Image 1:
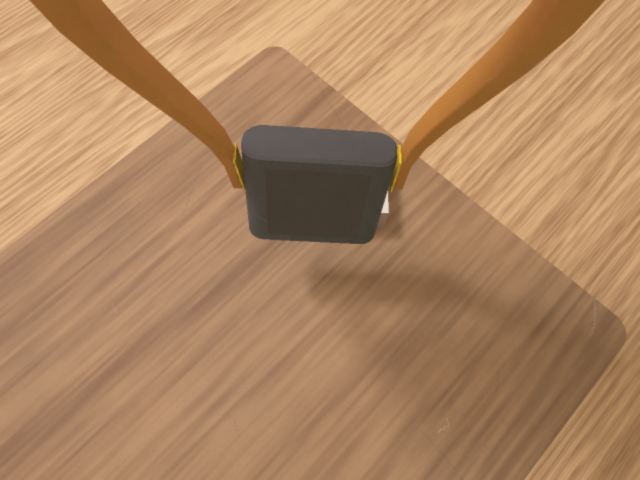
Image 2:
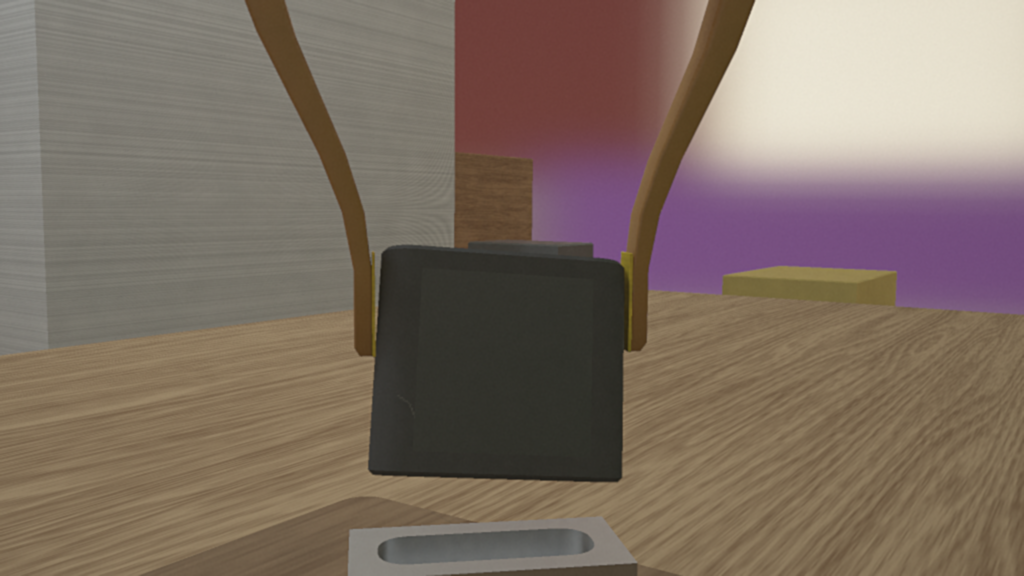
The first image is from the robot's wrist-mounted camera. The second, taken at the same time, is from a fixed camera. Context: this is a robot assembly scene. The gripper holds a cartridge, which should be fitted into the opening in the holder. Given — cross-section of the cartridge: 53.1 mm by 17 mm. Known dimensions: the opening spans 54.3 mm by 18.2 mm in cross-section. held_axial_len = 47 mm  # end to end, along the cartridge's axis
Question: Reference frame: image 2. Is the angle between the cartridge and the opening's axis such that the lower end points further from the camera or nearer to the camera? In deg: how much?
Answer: 16° nearer
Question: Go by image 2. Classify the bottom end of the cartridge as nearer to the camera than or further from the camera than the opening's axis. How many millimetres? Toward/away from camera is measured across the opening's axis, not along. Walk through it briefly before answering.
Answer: Image 2: lower end at (495, 478), opening at (487, 545)
Image 1: lower end at (312, 226), opening at (320, 183)
Let g be the gap along the axis, d the offset away from image 2's camera, and s the offset to the right in image 2
s ≈ 1.9 mm
In image 2 it looks 13.4 mm out along the axis: 0.93 g + 0.37 d = 13.4
In image 1 it looks -18.2 mm out along the axis: 0.45 g + 0.88 d - 0.14 s = -18.2
Solving: g = 28.3 mm, d = -34.8 mm
Answer: 34.8 mm nearer
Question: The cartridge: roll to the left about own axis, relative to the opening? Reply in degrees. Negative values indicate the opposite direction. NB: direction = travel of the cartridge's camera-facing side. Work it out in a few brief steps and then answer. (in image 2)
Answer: Across its lower end, its midline runs from (372, 474) to (614, 482)
Matched to the opening, that would run from (372, 474) to (613, 482)
So it's rolled about 1° to the left
Answer: 1
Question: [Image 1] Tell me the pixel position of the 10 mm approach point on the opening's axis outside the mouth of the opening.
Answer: (320, 174)
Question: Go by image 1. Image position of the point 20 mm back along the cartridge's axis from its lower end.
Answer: (315, 195)
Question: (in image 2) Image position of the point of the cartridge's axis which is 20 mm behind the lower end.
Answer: (499, 382)
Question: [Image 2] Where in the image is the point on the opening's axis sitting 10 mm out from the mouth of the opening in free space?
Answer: (487, 506)
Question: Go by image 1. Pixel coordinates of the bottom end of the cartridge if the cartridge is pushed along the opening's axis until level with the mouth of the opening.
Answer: (313, 248)
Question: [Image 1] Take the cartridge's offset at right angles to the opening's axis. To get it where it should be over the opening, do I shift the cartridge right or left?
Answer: right
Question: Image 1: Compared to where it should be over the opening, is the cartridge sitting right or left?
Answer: left
